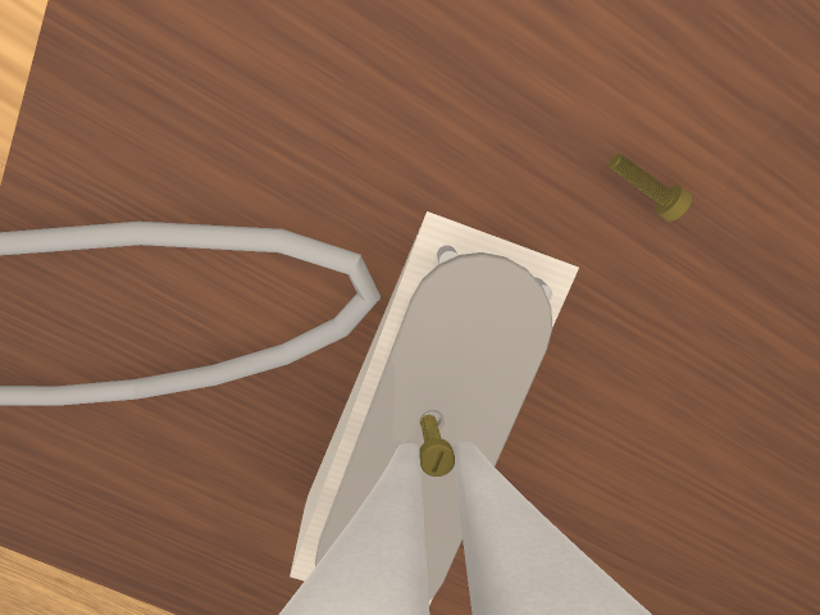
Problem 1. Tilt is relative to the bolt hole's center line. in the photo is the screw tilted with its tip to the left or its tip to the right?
left

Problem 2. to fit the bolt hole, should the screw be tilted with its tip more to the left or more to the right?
right

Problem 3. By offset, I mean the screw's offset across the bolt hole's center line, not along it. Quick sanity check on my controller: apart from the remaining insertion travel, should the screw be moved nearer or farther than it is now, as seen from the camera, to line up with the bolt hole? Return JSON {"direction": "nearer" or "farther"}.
{"direction": "farther"}

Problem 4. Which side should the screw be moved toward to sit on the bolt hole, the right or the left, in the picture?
right
